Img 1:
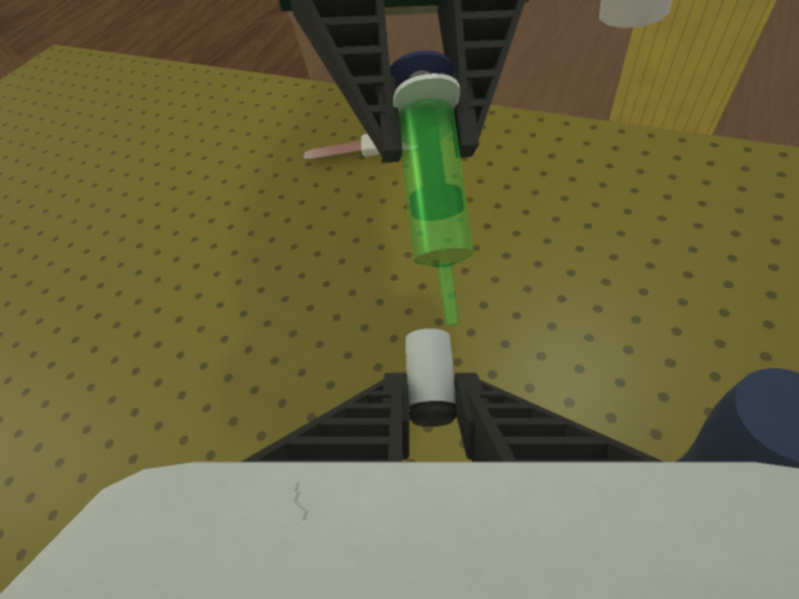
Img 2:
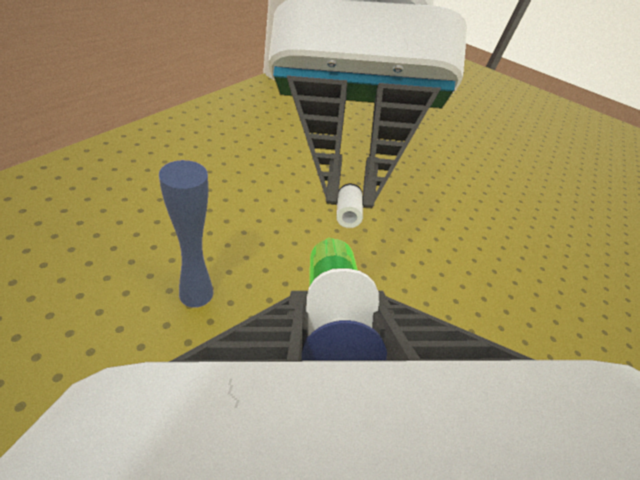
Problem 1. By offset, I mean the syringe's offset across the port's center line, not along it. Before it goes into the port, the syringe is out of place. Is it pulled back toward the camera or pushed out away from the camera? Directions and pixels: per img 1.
Pushed out
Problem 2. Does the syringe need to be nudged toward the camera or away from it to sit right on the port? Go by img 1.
Toward it
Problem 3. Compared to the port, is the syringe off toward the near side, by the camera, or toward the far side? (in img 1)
Toward the far side, 10.7 mm.
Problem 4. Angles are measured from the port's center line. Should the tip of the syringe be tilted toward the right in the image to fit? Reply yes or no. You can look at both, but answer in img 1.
no
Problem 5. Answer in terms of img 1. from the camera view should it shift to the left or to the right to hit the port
to the left
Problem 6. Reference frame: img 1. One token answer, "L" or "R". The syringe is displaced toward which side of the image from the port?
R
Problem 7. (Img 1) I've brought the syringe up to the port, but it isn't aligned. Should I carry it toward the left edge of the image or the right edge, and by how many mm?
The left edge, 8.0 mm
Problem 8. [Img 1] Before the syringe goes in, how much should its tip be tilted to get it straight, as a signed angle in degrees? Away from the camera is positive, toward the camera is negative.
-19°
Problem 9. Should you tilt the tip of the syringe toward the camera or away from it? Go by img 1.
toward
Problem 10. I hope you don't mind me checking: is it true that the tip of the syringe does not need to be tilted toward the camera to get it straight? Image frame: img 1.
No
